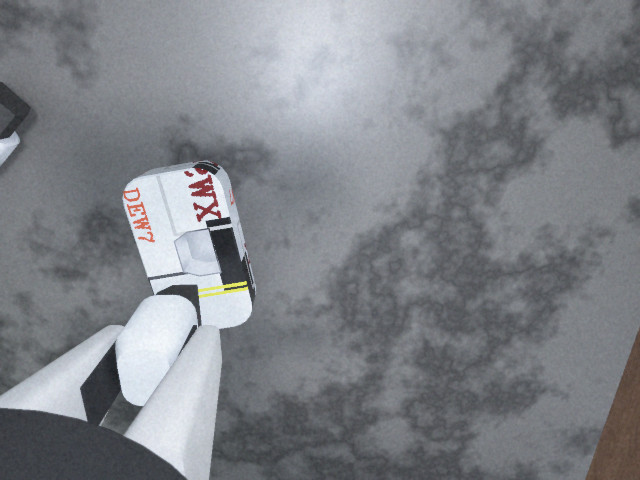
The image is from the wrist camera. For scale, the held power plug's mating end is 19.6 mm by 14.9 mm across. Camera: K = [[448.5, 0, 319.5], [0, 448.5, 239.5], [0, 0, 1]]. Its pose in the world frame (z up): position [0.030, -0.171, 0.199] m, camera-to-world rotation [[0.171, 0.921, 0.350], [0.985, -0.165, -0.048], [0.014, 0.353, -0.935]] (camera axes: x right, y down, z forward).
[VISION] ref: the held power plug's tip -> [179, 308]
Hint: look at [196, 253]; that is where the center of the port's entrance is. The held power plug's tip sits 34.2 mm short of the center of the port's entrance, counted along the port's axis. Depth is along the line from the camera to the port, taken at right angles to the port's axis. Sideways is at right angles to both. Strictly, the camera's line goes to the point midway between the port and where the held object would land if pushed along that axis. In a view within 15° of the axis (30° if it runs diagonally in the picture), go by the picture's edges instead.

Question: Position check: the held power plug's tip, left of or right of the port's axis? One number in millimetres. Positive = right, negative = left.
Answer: 5
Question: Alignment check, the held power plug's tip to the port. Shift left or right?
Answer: left
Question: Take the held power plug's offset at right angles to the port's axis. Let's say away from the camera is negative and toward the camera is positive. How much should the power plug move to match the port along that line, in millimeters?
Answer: +6 mm
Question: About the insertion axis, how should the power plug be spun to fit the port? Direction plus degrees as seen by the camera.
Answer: CCW 10°
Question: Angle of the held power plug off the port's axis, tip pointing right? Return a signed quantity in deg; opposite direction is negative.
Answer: -2
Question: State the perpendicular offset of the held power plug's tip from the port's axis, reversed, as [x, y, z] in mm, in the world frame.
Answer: [-7.8, 0.1, 0.0]
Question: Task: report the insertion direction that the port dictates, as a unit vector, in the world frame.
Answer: [0.00, 0.00, -1.00]
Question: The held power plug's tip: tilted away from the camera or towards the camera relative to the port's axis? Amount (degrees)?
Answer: 1° away
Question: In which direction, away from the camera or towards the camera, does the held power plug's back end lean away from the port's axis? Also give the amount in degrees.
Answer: 1° towards
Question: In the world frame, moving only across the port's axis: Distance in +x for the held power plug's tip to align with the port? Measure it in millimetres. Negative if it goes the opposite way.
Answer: -8
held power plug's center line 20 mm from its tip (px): [165, 338]
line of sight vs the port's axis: 27°
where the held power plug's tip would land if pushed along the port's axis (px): [201, 270]
